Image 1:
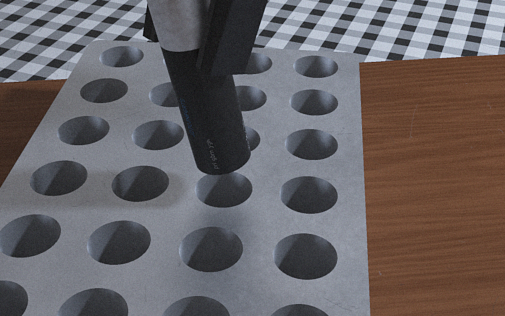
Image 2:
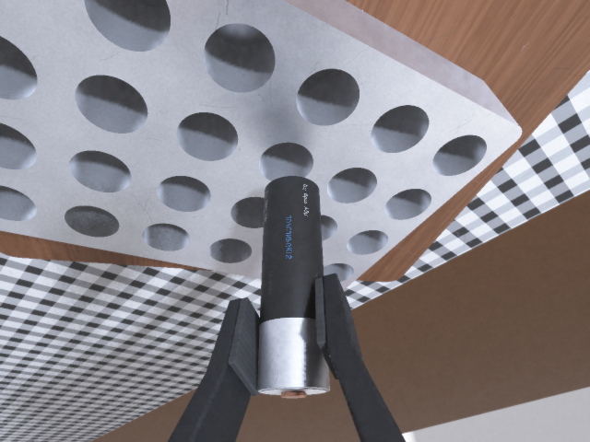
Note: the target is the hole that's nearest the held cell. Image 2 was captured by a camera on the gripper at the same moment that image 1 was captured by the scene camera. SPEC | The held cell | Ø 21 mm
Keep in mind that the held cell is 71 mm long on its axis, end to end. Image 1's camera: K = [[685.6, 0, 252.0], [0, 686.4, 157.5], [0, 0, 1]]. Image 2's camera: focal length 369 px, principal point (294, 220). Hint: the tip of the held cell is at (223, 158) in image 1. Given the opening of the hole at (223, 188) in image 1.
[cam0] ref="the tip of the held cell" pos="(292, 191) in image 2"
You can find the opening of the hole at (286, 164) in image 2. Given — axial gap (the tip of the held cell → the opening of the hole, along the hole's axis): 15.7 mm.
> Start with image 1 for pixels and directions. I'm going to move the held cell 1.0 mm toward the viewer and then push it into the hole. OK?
No. That move goes the wrong way. Tilt the held cell's tail end 11 degrees to the right, pivoting on its leading end. Shift the held cell 1.0 mm away from the viewer. Then push it straight in.
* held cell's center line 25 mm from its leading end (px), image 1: (208, 102)
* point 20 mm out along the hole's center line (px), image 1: (222, 147)
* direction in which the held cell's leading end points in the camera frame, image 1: [0.19, 0.79, 0.59]
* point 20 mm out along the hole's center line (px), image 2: (290, 199)
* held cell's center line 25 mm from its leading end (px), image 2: (292, 250)
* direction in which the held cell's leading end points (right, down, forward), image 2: [-0.01, -0.87, 0.50]
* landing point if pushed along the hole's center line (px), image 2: (288, 164)
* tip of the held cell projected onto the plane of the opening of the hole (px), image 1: (224, 190)
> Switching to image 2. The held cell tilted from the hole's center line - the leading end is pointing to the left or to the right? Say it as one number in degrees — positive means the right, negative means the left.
5
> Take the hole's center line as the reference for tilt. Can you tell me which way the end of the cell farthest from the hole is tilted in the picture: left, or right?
Left
